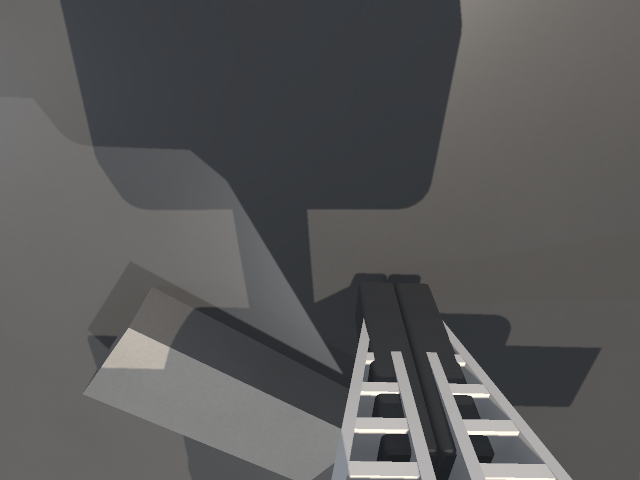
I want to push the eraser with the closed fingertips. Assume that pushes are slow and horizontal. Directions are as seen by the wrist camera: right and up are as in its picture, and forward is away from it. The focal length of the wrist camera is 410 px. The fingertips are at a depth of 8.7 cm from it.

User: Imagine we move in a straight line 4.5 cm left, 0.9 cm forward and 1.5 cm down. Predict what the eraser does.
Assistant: It slides, and turns counterclockwise by about 30° (seen from above).
